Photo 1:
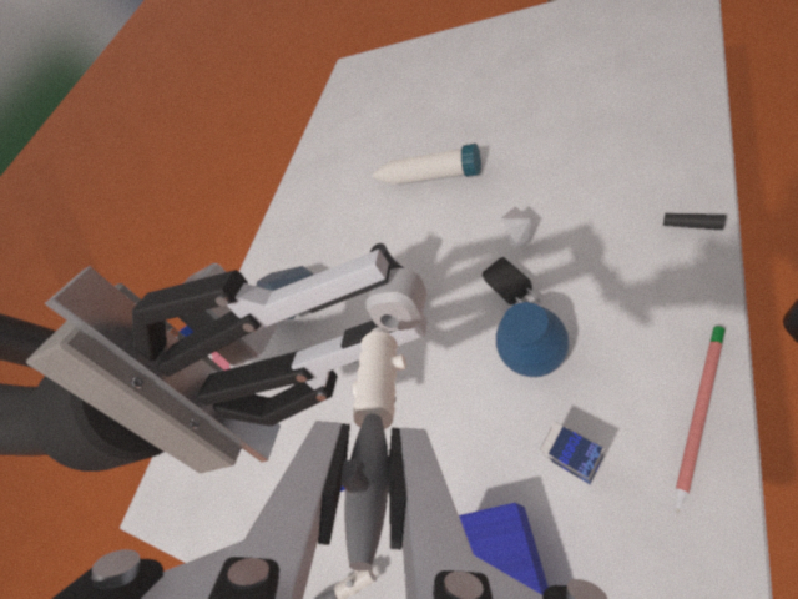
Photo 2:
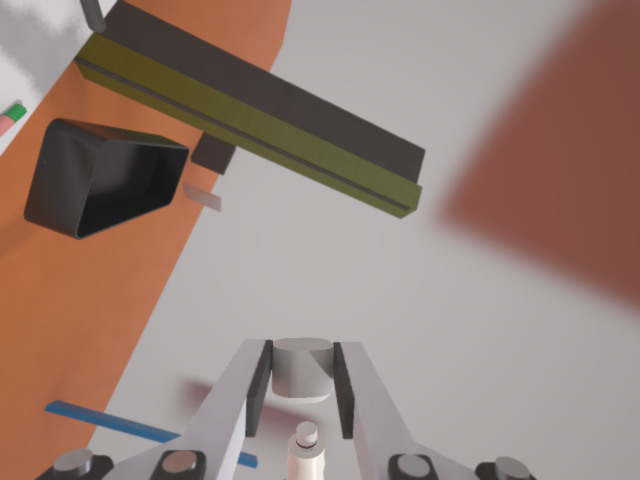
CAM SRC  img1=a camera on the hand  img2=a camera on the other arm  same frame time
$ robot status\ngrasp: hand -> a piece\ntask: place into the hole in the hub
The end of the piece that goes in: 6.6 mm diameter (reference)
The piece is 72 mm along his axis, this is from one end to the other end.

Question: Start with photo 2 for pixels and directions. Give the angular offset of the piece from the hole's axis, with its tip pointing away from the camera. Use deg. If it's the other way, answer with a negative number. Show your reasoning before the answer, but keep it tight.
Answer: Tip at (306, 428)
10 mm back along its center line: (306, 456)
If it were straight, that would be at (306, 461)
The difference has a component of 4.2 px away from the camera
At about 1.74 px/mm, that's 4.2 / 1.74 = 2.4 mm
Its rear end leans asin(2.4 / 10) = 14° that way, so its tip points towards the camera
Final answer: -14
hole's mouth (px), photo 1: (389, 321)
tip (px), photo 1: (380, 334)
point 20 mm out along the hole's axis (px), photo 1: (374, 363)
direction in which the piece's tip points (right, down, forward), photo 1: [0.02, -0.60, 0.80]
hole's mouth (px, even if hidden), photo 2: (296, 396)
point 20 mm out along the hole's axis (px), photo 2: (294, 464)
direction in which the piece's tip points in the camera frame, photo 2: [0.03, -0.99, -0.15]
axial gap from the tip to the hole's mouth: 10.1 mm
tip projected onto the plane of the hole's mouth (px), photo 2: (307, 395)
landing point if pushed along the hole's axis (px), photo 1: (388, 313)
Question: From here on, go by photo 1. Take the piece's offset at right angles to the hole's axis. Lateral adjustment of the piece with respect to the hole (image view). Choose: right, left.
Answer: Right
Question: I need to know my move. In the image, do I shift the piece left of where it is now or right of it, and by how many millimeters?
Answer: Right of it, 1.4 mm
